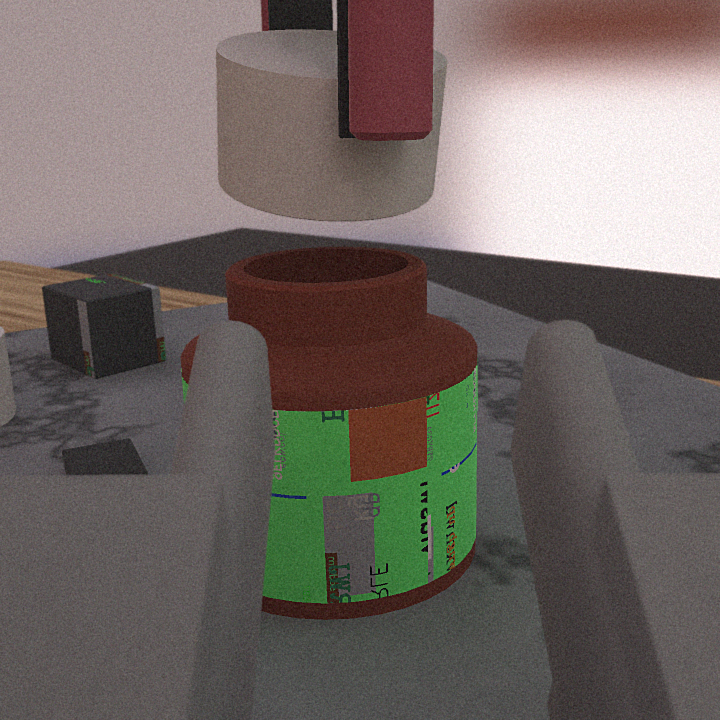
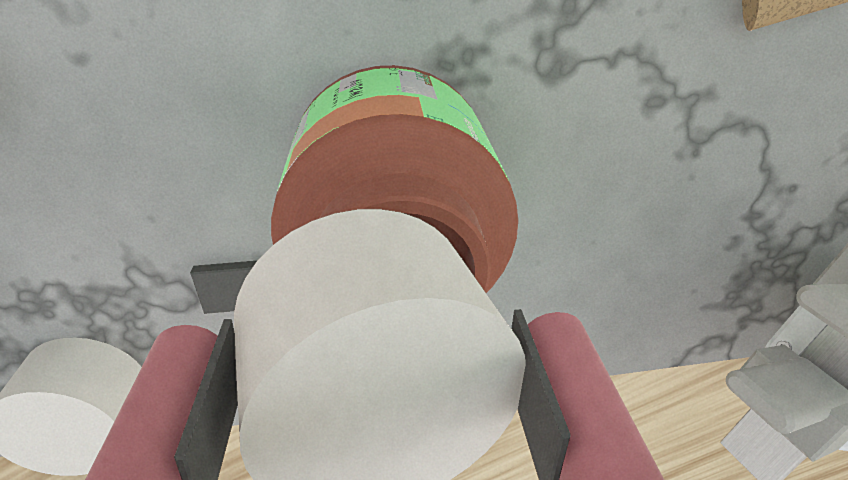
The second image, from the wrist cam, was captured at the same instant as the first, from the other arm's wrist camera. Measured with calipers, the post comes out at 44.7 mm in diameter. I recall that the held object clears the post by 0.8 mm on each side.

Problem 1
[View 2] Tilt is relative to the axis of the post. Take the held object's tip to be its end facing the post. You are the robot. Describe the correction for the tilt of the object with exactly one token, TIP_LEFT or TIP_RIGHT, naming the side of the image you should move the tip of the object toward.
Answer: TIP_RIGHT

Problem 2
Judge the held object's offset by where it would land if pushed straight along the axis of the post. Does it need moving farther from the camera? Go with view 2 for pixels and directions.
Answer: Yes.

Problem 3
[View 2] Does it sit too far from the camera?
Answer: No.

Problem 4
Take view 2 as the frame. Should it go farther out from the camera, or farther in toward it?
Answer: Farther out from the camera, 4.1 mm.

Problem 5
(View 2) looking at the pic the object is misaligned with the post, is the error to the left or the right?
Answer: to the left
